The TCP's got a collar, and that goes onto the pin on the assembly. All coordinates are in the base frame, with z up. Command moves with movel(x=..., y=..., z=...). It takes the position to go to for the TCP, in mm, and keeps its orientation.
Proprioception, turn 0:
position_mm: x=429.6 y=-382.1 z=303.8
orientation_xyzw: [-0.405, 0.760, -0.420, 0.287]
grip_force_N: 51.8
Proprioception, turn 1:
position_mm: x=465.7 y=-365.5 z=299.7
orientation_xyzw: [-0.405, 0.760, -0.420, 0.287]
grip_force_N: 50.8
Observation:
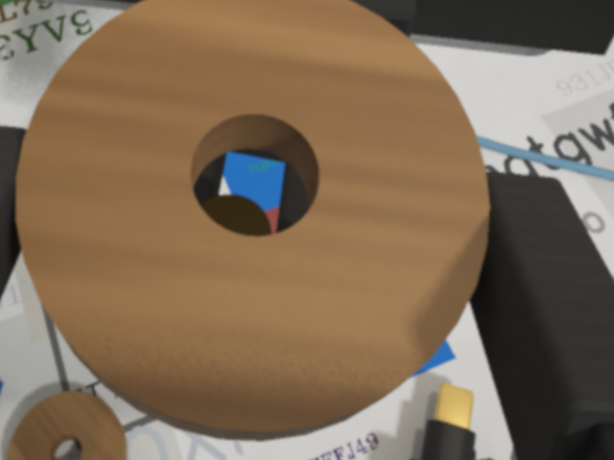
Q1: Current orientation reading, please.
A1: [-0.405, 0.760, -0.420, 0.287]
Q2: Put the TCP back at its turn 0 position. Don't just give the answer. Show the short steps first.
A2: Now at x=465.7 y=-365.5 z=299.7
Move by x=-36.1 y=-16.6 z=4.1
x: 465.7 - 36.1 = 429.6
y: -365.5 - 16.6 = -382.1
z: 299.7 + 4.1 = 303.8
Answer: movel(x=429.6, y=-382.1, z=303.8)
